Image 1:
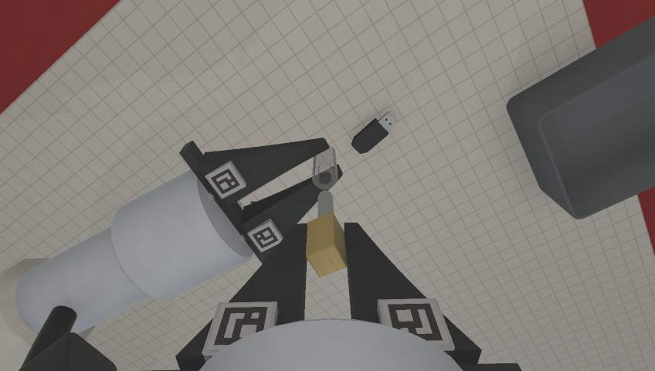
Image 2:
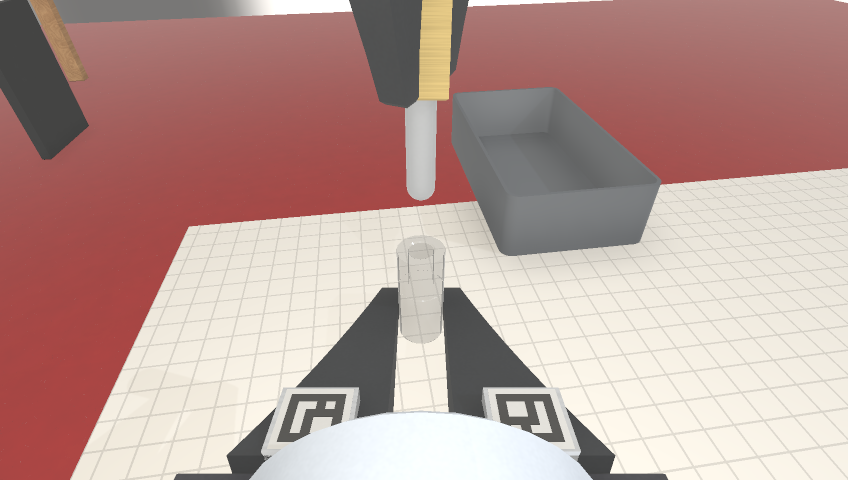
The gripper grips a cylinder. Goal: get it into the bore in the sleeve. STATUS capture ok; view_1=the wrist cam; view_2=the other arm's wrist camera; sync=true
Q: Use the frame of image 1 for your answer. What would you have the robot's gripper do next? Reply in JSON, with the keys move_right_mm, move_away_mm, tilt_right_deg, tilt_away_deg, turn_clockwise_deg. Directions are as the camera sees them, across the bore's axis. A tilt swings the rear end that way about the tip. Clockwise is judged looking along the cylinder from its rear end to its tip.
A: {"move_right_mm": 0.0, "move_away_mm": 0.0, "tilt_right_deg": 0, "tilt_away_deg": 0, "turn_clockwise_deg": 0}
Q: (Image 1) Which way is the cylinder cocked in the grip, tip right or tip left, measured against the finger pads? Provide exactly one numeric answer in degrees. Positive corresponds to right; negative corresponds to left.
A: 0
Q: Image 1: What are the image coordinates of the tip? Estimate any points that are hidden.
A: x=325, y=194
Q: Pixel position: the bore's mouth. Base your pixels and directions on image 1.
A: x=325, y=178
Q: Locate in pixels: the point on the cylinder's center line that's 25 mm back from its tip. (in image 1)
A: x=325, y=221
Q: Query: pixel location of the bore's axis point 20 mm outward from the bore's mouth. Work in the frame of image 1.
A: x=325, y=196
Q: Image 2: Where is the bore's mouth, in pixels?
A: x=420, y=249
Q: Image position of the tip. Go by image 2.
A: x=420, y=198
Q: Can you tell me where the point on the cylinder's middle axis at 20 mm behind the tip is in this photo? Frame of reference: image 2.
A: x=420, y=129
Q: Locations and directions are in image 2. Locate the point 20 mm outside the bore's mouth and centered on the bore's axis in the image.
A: x=420, y=192
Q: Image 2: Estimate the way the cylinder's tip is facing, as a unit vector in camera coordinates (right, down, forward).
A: [0.00, 0.79, 0.61]
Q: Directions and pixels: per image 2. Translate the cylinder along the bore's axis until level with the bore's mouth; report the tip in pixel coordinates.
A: x=420, y=249
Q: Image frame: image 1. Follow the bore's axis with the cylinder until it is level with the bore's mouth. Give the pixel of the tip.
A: x=325, y=178
